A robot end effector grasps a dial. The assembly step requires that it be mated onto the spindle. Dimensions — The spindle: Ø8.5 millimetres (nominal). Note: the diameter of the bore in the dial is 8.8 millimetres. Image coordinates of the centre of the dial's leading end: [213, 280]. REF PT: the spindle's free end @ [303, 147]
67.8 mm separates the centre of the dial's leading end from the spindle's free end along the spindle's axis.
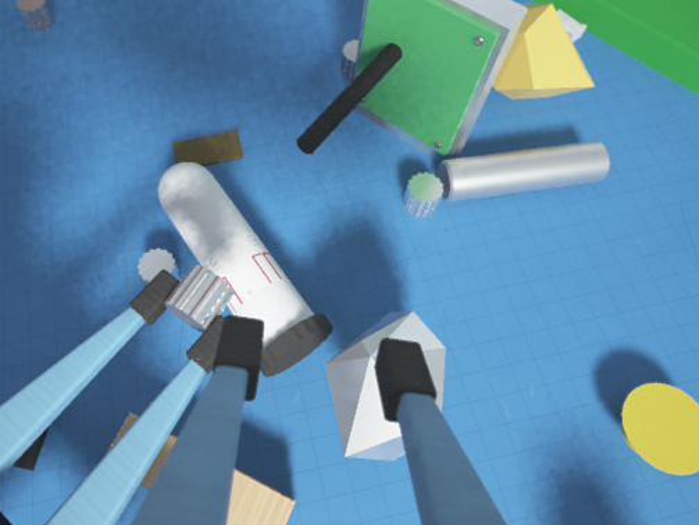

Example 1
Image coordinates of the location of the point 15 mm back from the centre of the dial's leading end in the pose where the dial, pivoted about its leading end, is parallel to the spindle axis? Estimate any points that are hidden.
[181, 314]
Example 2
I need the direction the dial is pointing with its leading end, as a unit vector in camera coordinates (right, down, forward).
[0.53, -0.75, 0.38]
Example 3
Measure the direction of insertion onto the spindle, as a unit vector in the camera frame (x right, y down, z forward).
[0.63, -0.70, 0.35]
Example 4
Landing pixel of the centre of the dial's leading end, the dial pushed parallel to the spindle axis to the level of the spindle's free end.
[338, 143]
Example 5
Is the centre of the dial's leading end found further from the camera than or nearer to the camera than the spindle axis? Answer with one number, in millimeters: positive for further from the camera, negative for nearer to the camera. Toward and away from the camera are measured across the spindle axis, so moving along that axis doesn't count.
-21.0
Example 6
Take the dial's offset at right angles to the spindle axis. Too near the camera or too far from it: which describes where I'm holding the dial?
Too near the camera.
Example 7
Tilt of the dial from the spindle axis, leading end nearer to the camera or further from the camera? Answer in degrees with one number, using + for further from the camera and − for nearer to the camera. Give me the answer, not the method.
2.6
